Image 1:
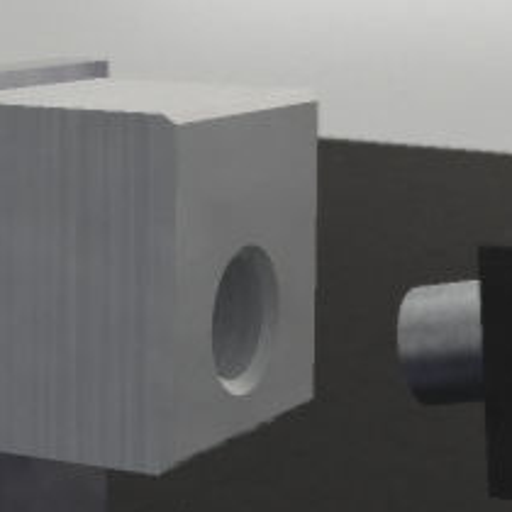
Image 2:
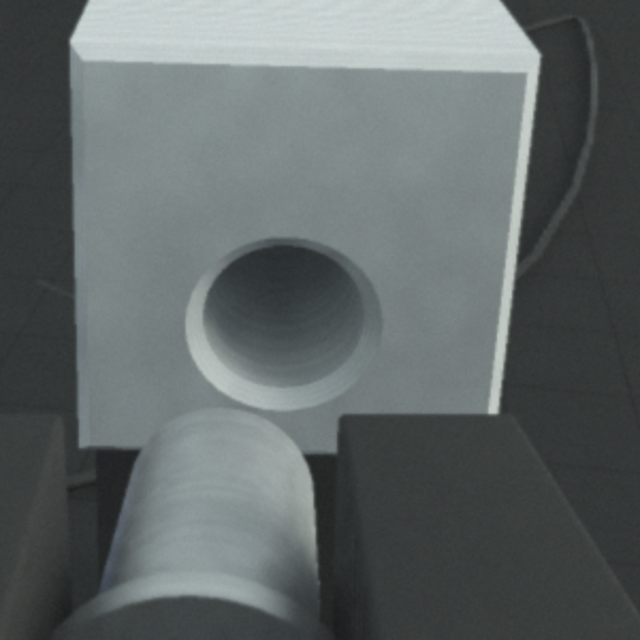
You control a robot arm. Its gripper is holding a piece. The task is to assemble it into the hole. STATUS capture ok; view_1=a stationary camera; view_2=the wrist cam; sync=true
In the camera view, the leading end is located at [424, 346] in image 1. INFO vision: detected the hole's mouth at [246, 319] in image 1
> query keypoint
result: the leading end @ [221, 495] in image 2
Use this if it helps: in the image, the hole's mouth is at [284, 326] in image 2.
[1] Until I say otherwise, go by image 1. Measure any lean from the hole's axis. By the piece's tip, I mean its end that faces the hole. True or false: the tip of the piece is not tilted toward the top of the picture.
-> True
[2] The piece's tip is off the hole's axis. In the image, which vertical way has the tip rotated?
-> Down
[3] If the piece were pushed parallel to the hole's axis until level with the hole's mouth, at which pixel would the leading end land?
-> [226, 324]
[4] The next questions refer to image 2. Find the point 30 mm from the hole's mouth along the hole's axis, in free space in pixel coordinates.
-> [298, 583]
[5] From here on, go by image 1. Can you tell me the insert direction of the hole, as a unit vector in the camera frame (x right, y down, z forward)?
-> [-0.89, -0.05, 0.44]
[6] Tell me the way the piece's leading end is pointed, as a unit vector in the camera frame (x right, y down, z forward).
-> [-0.86, 0.15, 0.48]
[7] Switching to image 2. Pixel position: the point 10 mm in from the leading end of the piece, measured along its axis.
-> [212, 574]
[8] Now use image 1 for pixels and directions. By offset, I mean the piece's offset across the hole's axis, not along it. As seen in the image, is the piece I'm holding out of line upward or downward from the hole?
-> downward
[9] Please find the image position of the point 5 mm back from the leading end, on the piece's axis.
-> [469, 341]
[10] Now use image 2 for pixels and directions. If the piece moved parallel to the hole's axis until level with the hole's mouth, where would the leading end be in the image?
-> [226, 322]
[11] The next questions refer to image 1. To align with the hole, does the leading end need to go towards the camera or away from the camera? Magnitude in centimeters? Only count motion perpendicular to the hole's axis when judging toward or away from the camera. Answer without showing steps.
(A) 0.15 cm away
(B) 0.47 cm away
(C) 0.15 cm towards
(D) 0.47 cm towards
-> B
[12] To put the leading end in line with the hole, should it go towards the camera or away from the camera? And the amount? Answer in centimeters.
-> 0.47 cm away
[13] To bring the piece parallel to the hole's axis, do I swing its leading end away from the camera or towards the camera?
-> towards
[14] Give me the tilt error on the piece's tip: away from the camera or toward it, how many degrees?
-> Away from the camera, 5°
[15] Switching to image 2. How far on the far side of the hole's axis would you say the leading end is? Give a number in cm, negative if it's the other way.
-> -0.05
